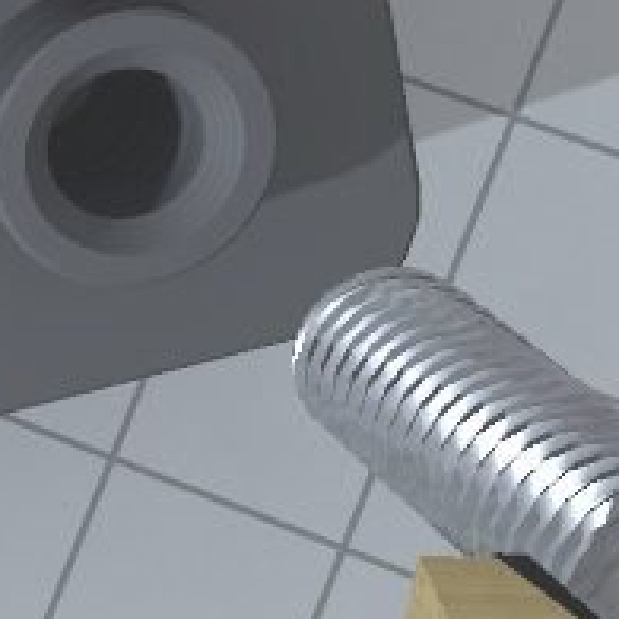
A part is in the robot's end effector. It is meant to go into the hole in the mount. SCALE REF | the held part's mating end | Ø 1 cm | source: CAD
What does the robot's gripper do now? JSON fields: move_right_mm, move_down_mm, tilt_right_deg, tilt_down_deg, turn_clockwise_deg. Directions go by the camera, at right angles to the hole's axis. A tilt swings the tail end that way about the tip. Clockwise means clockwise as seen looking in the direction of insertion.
{"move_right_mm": -1.0, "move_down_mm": -0.9, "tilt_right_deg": -3, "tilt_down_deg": -4, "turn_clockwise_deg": 0}
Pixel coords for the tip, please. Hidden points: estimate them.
(379, 348)
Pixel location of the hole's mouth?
(134, 151)
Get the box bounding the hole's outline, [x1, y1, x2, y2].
[55, 75, 214, 226]
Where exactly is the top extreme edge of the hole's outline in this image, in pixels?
(143, 74)
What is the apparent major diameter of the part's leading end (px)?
189
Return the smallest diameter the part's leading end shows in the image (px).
156
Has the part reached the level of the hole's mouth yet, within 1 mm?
no
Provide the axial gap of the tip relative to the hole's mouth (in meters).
0.0397
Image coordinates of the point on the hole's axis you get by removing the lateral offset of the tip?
(363, 332)
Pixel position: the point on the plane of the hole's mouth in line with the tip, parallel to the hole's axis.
(147, 164)
